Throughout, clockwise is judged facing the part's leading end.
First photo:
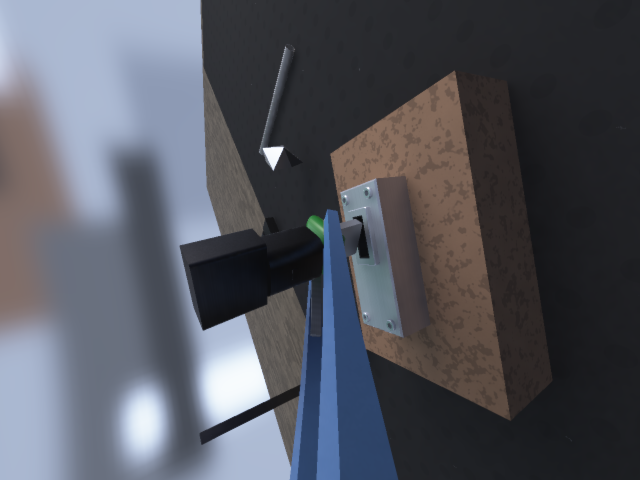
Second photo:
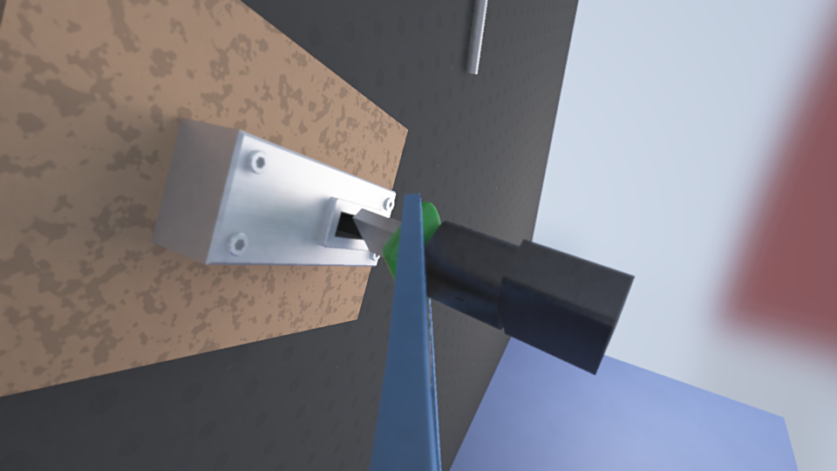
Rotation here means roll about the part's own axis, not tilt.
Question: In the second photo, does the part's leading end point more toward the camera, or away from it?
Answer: Away
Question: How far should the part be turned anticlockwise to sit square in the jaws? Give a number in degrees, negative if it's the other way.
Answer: 11
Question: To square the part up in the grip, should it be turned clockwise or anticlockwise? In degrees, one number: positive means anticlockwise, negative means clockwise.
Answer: 11
